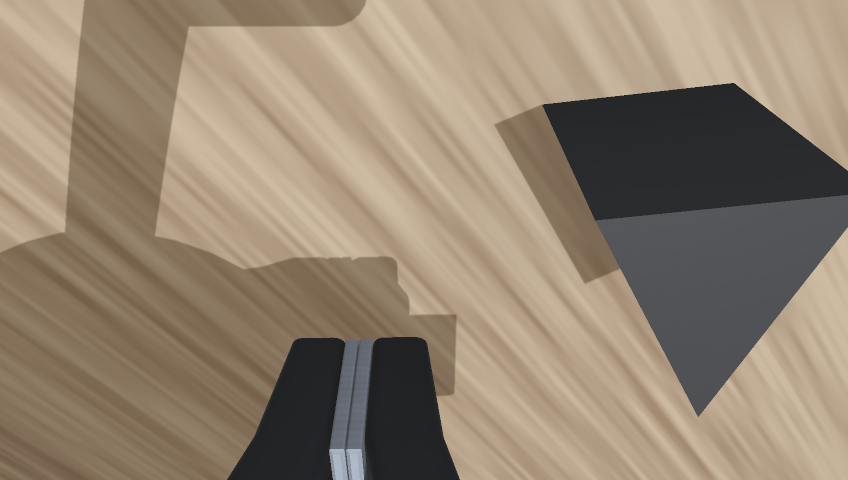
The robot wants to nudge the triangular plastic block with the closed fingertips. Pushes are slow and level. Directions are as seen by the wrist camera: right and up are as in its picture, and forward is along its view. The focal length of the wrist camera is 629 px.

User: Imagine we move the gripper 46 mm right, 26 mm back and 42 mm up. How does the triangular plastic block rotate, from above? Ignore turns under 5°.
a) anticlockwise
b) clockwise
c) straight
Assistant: b

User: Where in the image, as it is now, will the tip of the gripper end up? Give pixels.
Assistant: (729, 89)

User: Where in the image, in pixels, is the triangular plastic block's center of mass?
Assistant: (668, 211)

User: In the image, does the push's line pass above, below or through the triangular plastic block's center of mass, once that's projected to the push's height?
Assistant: Above it
